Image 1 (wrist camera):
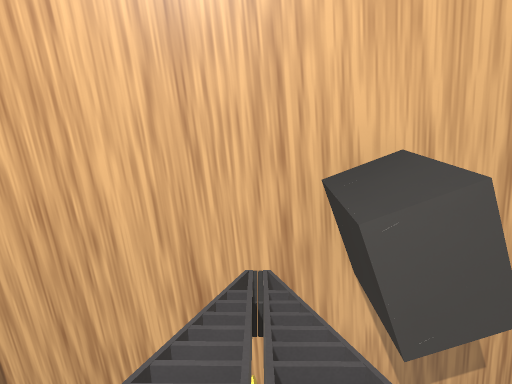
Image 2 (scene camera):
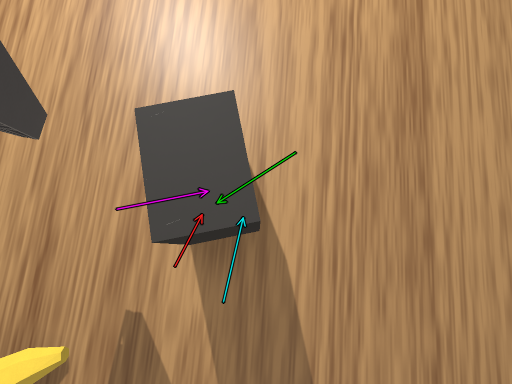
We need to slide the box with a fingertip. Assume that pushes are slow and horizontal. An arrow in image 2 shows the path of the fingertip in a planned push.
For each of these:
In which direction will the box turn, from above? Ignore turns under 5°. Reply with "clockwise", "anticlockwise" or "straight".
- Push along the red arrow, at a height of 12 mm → straight
